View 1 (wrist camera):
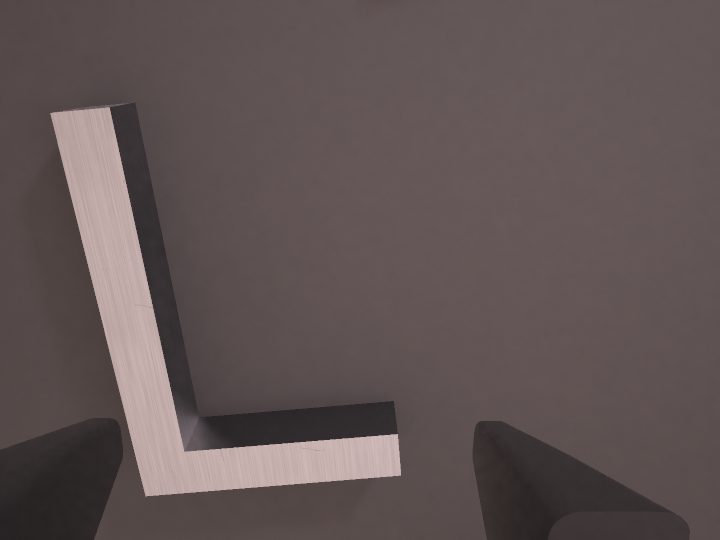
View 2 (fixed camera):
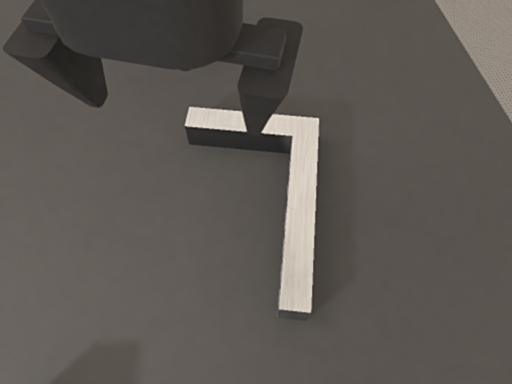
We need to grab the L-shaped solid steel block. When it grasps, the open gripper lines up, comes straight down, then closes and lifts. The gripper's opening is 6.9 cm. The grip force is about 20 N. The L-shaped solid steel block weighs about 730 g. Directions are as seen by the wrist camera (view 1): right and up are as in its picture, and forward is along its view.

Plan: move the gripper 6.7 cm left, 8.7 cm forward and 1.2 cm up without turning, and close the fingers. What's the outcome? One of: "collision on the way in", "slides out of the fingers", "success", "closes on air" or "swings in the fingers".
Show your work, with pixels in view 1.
Open fingertips: [23, 331] and [227, 333]
Their height above the table: 2.6 cm
Way in: clear.
Between the pads: nothing. They close 0.3 cm short of it.
Answer: closes on air

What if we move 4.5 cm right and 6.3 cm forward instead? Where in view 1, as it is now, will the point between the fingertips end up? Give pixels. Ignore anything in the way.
[470, 381]

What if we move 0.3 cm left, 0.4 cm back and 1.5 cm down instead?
[281, 527]

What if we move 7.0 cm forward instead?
[321, 377]

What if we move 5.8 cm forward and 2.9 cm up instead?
[318, 285]
